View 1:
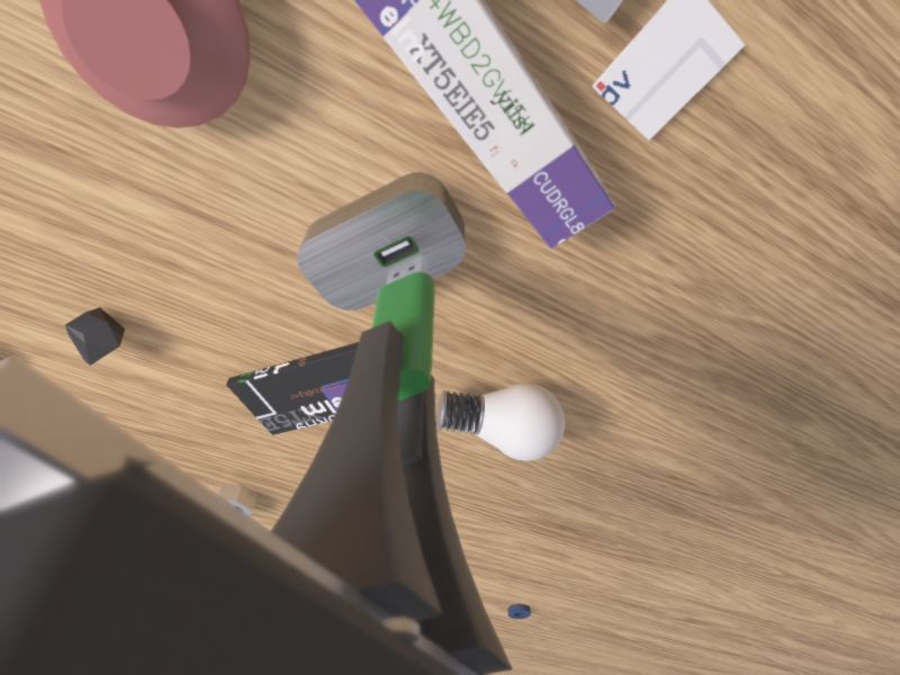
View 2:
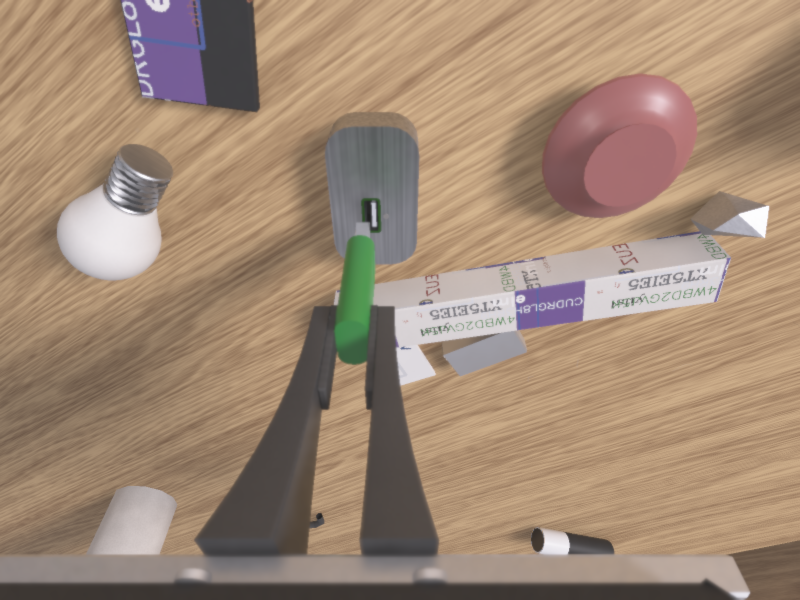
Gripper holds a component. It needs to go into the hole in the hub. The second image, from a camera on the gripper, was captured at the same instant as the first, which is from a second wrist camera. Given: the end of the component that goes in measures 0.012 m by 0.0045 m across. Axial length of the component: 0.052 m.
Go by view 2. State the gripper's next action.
Move the component 0.0020 m to the right and 0.0040 m toward the viewer. Then slide it straight in.
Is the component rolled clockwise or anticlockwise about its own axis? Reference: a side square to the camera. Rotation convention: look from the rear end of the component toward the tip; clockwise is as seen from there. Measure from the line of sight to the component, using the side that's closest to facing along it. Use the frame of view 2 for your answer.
Anticlockwise
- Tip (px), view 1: [408, 266]
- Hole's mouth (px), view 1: [396, 252]
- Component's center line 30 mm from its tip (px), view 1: [402, 328]
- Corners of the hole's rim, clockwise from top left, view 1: [376, 253], [409, 238], [416, 250], [384, 265]
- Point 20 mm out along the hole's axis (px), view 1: [391, 288]
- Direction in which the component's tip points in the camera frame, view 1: [0.00, -0.66, 0.75]
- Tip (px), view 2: [363, 236]
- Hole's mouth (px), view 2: [371, 216]
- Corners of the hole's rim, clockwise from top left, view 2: [363, 200], [377, 200], [378, 230], [365, 230]
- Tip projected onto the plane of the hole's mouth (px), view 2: [364, 224]
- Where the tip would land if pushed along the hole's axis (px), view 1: [410, 253]
